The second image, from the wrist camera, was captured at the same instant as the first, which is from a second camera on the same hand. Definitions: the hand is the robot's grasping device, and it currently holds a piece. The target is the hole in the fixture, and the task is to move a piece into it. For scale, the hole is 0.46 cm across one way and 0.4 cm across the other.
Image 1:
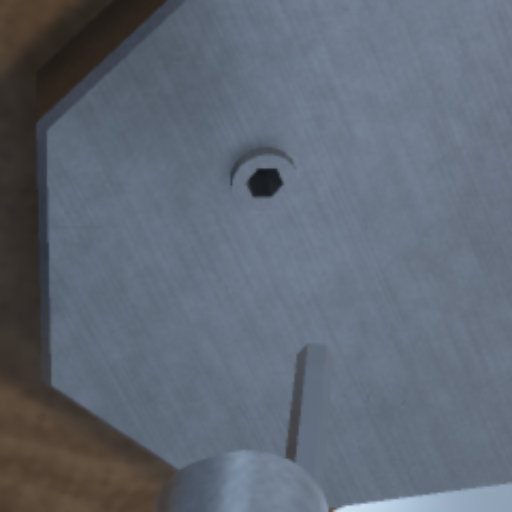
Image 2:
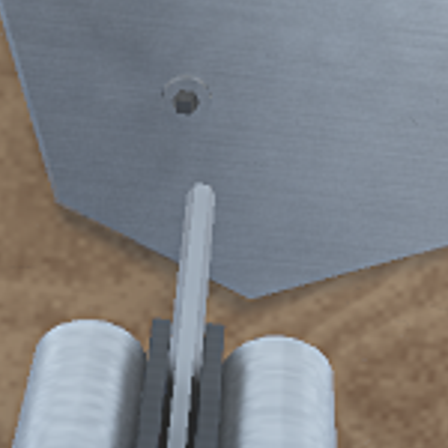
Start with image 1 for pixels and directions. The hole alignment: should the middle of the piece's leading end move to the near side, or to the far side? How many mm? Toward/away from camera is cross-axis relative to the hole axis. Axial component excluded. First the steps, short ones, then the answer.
Image 1: tip at (315, 354), hole at (264, 183)
Image 2: tip at (201, 192), hole at (185, 102)
Let g be the gap along the axis, d the offset away from image 1's camera, and s the offset to the right in image 1
s ≈ 0.9 mm
In image 1 it looks 18.0 mm out along the axis: 0.59 g + 0.81 d = 18.0
In image 2 it looks 2.1 mm across the axis (right is positive): 0.95 d + 0.3 s = 2.1
Solving: g = 27.9 mm, d = 1.9 mm
So: near side, 1.9 mm

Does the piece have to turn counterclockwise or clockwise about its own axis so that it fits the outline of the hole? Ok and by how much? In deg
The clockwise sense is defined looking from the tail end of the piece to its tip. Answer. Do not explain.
clockwise, 3°

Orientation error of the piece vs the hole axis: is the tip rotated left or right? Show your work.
Tip at (315, 354)
10 mm back along its center line: (308, 430)
If it were straight, that would be at (333, 426)
The difference has a component of 25.7 px left
At about 10.42 px/mm, that's 25.7 / 10.42 = 2.5 mm
Its tail end leans asin(2.5 / 10) = 14° that way, so its tip points right
So: right
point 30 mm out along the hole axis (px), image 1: (306, 356)
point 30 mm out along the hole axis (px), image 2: (185, 203)
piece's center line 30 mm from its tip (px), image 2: (182, 388)
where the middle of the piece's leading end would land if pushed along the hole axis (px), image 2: (199, 100)
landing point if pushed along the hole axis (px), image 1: (275, 194)

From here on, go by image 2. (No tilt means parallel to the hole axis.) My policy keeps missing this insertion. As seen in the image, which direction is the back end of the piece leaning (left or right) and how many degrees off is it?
Left, 5 degrees
